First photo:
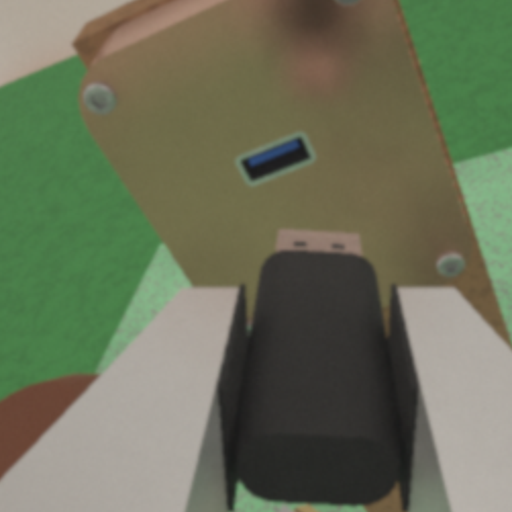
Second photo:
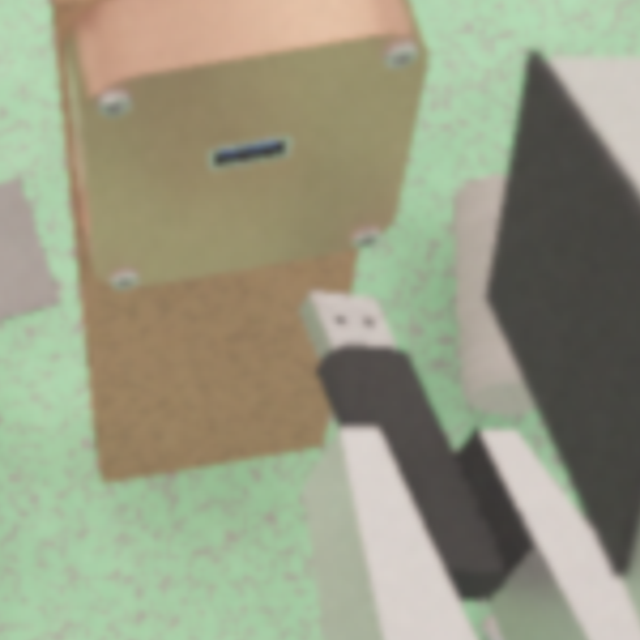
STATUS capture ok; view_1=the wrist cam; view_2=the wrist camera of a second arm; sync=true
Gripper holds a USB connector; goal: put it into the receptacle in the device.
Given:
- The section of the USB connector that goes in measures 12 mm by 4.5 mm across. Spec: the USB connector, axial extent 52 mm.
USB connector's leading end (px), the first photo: [318, 245]
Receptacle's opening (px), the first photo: [275, 159]
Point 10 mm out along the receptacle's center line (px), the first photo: [273, 187]
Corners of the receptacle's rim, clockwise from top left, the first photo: [239, 160], [301, 135], [311, 158], [251, 182]
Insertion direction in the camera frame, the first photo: [-0.01, -0.66, 0.75]
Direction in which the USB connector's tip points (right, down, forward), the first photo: [0.00, -0.50, 0.87]
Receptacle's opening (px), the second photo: [249, 152]
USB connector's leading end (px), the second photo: [336, 303]
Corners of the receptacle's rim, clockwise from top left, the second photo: [213, 151], [286, 138], [285, 154], [213, 166]
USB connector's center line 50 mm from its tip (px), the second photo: [455, 574]
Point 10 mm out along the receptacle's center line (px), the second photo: [263, 202]
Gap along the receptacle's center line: 29.4 mm
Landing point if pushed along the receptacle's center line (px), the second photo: [292, 151]
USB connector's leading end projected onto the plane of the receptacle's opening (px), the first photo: [316, 153]
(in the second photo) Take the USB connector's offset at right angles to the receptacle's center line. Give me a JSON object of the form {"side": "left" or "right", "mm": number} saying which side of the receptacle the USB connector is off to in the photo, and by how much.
{"side": "right", "mm": 6.8}
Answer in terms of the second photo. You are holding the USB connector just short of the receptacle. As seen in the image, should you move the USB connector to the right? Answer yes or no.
No
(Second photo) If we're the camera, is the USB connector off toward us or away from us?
away from us
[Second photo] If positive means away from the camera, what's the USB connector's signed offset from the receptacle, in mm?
+3.2 mm
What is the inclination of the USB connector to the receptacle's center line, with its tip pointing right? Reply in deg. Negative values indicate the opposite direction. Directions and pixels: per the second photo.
-6
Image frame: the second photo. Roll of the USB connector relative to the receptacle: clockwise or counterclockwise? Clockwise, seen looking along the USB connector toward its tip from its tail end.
Clockwise
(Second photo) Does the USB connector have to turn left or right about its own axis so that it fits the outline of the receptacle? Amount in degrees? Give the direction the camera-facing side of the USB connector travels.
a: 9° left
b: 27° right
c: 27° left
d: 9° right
c
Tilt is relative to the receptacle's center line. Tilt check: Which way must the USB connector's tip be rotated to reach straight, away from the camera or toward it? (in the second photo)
The tip must be rotated 10° toward the camera.
